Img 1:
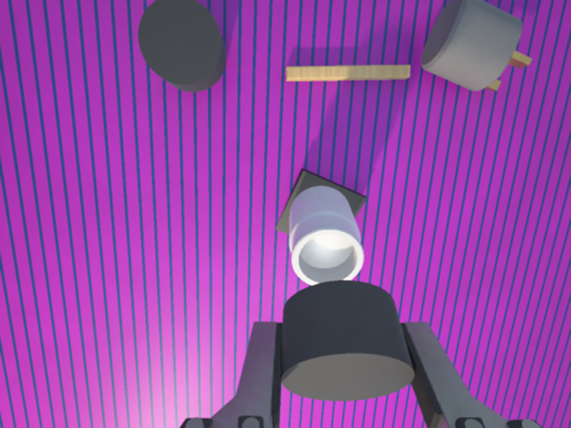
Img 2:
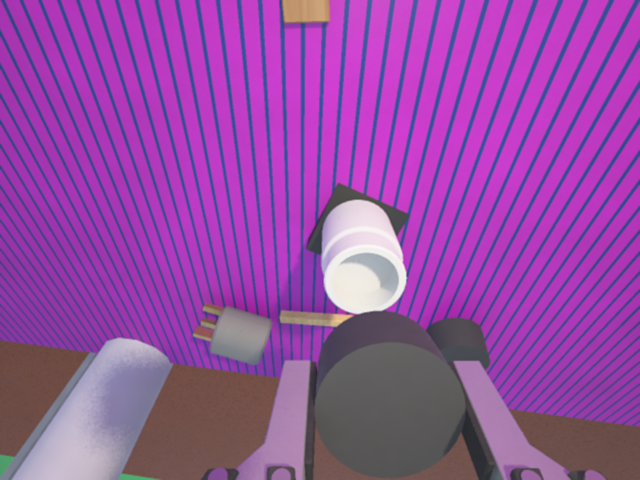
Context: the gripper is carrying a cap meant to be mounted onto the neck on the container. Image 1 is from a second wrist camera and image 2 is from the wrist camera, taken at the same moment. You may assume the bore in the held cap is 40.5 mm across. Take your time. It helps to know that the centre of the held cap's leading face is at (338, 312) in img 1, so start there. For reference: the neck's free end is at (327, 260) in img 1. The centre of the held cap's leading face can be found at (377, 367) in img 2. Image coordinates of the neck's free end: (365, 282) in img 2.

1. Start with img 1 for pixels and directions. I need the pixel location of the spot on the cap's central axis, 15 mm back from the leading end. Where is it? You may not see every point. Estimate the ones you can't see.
(342, 348)
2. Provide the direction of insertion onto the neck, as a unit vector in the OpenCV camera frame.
[0.01, -0.45, 0.89]
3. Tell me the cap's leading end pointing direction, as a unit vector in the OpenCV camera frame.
[0.00, -0.69, 0.72]
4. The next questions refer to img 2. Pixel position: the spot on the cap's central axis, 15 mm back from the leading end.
(384, 391)
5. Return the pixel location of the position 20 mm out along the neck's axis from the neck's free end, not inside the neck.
(369, 307)
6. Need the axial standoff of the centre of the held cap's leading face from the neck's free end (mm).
47.1
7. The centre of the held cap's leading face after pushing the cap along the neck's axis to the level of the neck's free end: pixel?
(366, 294)
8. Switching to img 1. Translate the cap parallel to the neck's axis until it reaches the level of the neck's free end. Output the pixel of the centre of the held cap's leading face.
(327, 249)
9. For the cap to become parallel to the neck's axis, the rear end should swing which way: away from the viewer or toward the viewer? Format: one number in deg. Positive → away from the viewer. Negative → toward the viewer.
-17
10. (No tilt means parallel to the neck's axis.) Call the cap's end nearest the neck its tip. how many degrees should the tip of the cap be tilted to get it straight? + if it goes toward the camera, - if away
-17°
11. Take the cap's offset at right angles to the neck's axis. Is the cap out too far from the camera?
No
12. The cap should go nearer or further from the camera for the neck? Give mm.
Further, 7.1 mm.
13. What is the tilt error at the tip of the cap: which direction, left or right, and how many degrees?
Right, 3°
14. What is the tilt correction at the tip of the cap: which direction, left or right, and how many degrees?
Left, 3°
